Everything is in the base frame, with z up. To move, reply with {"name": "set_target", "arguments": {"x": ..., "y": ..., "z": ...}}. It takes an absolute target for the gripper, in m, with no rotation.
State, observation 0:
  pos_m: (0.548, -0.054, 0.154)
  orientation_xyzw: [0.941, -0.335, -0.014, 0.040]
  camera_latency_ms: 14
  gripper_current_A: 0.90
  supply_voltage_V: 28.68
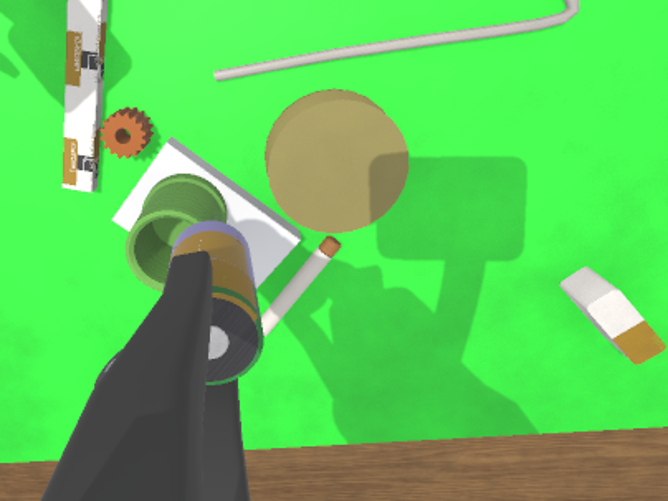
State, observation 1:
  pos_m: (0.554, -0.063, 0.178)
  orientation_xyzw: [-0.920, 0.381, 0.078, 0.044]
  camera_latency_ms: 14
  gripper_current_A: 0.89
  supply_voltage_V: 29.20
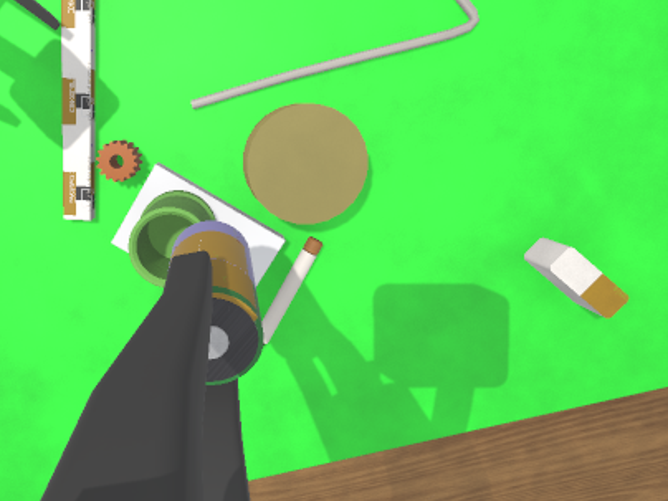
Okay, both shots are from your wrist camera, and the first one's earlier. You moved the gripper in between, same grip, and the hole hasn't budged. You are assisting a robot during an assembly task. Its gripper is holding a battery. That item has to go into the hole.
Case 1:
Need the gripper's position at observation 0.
(0.548, -0.054, 0.154)

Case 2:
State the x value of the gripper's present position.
0.554

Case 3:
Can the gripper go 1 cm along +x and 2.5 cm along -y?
{"name": "set_target", "arguments": {"x": 0.564, "y": -0.088, "z": 0.178}}

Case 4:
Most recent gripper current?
0.89 A
